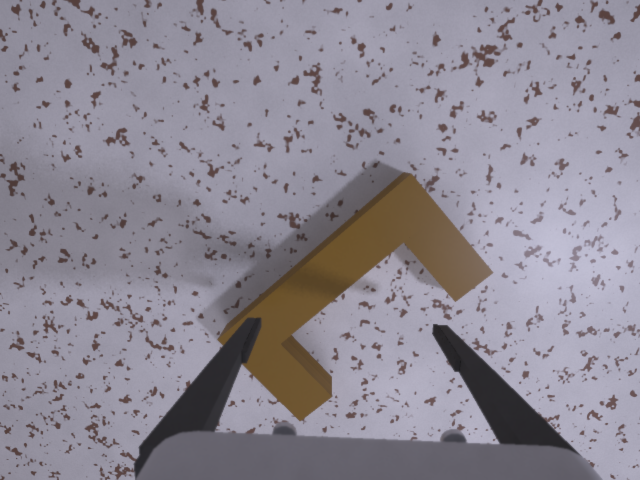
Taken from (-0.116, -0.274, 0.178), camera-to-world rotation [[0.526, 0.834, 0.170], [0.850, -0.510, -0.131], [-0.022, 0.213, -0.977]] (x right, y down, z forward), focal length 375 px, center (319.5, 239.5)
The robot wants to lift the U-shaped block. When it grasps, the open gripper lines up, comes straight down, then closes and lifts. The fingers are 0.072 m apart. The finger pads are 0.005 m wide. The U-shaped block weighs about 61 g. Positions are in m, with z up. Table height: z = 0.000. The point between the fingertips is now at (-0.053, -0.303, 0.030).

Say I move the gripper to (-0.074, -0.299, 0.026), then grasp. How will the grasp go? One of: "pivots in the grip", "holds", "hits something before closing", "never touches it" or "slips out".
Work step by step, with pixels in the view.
Open fingertips: (245, 274) and (416, 280)
Their height above the table: 0.026 m
Way in: clear.
Between the pads: nothing. They close 0.009 m short of it.
Answer: never touches it

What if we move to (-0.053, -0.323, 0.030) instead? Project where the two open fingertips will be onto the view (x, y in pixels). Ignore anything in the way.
(222, 344) and (390, 351)

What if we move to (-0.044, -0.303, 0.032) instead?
(272, 340) and (443, 347)

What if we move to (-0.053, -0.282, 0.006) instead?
(307, 279) and (458, 284)
